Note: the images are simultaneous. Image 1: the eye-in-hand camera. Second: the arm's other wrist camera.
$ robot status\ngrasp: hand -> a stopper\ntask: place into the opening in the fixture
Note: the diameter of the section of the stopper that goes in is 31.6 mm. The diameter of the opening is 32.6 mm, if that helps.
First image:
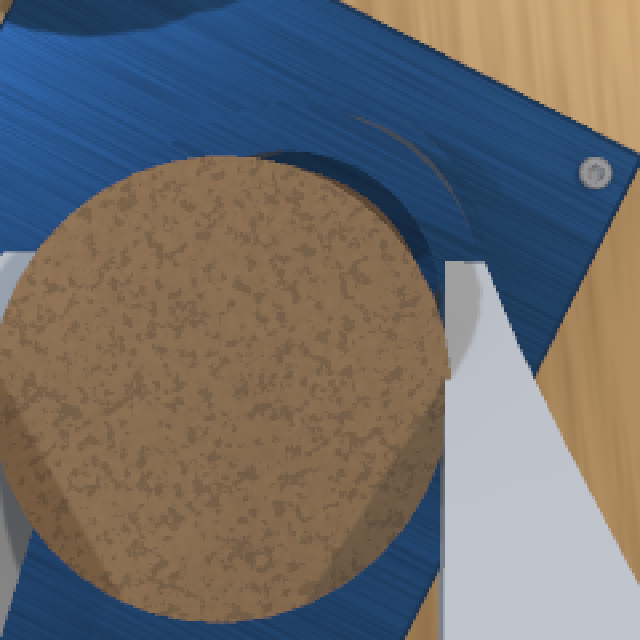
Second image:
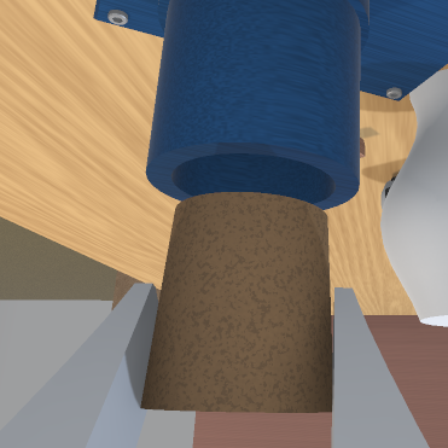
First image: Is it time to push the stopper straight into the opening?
Yes. It's lined up and straight, so guide it straight in.
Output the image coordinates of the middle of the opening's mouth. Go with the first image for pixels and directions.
(285, 305)
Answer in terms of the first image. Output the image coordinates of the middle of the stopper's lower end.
(277, 317)
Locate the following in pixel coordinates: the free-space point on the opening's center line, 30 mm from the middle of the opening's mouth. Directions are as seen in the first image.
(245, 354)
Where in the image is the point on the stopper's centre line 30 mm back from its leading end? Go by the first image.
(232, 372)
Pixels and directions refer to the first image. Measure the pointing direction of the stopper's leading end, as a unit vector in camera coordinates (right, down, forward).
[-0.01, 0.07, 1.00]
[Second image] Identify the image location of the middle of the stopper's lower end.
(252, 216)
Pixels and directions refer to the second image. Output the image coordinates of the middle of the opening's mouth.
(254, 185)
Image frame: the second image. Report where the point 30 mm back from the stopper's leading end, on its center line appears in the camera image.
(241, 376)
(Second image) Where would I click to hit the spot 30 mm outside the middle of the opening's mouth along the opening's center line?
(244, 338)
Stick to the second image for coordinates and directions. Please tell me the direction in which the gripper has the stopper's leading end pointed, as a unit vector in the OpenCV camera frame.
[0.02, -0.94, 0.33]
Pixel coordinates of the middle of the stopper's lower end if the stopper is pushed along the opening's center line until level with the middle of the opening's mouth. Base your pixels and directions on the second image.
(254, 184)
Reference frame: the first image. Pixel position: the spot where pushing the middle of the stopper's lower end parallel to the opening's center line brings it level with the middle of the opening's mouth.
(285, 308)
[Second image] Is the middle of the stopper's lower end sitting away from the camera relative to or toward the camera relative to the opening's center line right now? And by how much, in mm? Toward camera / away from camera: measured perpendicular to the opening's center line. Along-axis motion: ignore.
toward, 0.3 mm
